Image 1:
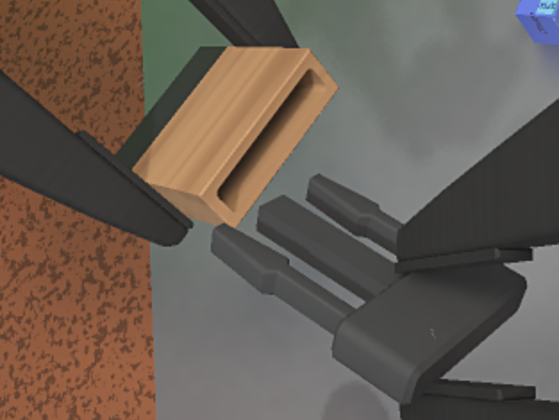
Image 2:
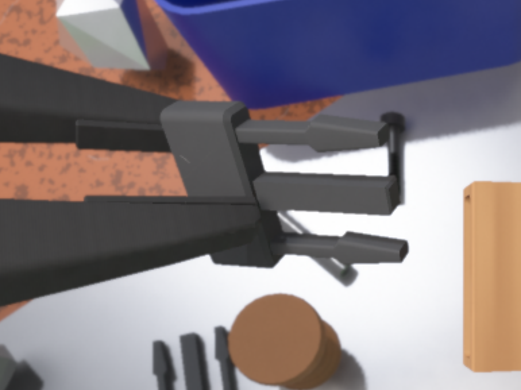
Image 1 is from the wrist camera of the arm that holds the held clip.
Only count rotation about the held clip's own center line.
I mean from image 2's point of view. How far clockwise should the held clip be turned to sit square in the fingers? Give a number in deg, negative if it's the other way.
-30
